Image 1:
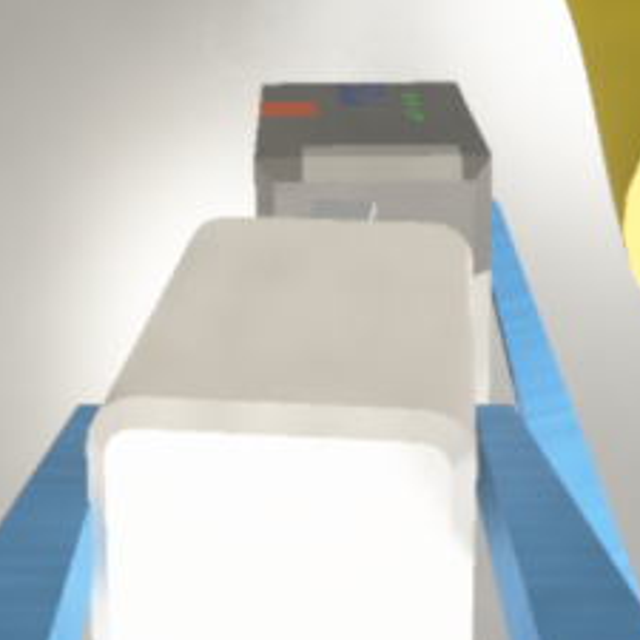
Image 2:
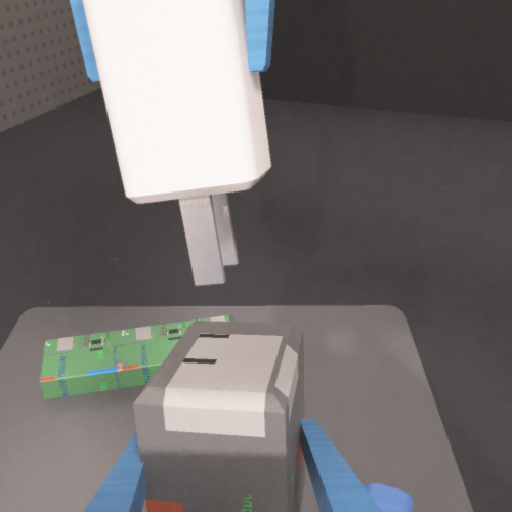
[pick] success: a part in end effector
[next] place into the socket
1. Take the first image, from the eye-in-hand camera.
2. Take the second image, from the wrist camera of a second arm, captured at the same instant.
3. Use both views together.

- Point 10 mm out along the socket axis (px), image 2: (203, 303)
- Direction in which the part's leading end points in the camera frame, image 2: [0.16, 0.93, 0.34]
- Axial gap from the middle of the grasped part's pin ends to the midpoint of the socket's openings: 13.0 mm
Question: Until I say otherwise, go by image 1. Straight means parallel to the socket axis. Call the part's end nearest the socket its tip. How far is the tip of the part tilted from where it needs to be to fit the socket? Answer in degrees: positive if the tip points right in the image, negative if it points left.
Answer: +6°
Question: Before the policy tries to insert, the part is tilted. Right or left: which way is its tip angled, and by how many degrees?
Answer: Right, 6 degrees
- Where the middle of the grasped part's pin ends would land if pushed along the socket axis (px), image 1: (340, 226)
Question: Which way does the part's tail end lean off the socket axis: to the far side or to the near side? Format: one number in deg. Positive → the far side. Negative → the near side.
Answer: 1
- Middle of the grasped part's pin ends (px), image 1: (343, 262)
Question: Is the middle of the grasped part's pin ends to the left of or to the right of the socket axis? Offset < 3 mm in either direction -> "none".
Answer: none
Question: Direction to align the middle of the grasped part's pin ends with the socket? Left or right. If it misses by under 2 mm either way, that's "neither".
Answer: neither
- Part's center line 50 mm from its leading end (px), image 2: (173, 21)
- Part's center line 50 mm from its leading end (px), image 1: (295, 482)
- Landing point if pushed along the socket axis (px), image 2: (221, 330)
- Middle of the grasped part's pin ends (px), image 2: (218, 274)
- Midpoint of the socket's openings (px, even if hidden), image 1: (333, 305)
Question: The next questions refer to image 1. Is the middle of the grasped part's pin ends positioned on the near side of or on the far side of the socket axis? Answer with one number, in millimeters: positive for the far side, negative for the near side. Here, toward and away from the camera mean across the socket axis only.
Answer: -9.6
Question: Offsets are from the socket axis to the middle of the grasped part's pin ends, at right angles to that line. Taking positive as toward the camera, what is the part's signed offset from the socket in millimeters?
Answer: +9.6 mm
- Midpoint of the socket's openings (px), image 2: (207, 347)
